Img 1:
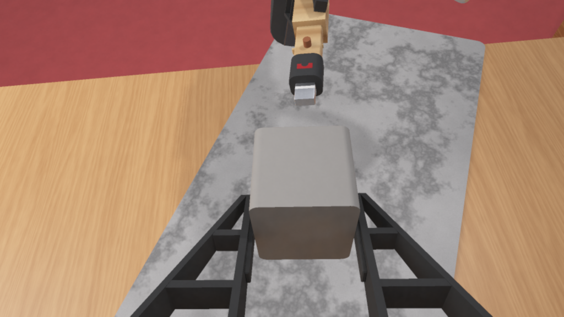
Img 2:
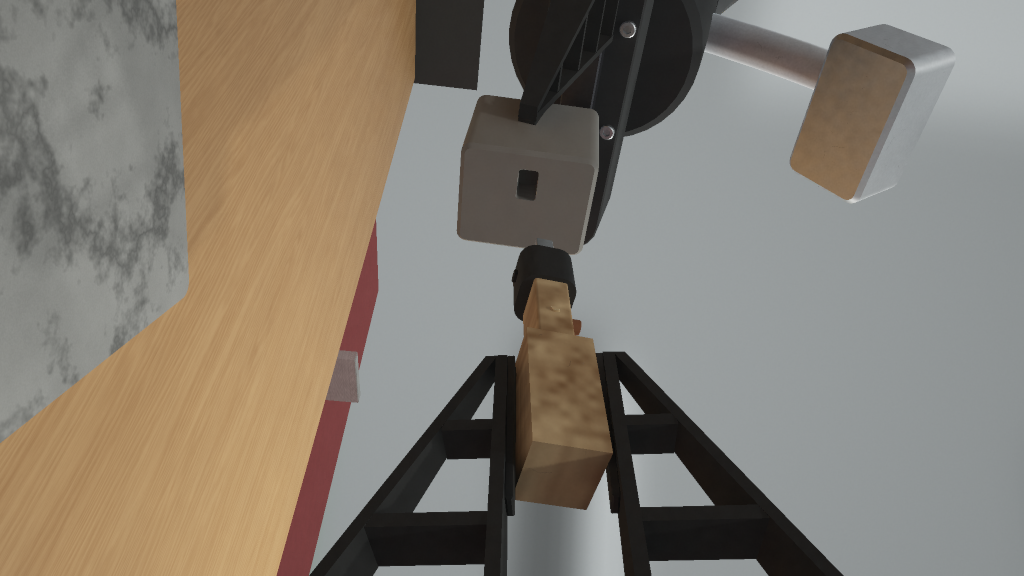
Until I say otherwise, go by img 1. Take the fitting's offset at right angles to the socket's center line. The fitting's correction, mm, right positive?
3 mm
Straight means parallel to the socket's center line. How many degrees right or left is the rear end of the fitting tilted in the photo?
5° right.
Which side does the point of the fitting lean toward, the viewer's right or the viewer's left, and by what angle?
The viewer's left, 5°
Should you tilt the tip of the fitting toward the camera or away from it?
toward
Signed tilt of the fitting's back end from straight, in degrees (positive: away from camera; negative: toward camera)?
-6°
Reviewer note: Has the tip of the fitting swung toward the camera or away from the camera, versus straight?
The tip has swung 6° away from the camera.
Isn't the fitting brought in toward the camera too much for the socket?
Yes
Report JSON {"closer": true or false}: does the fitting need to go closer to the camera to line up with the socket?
{"closer": false}
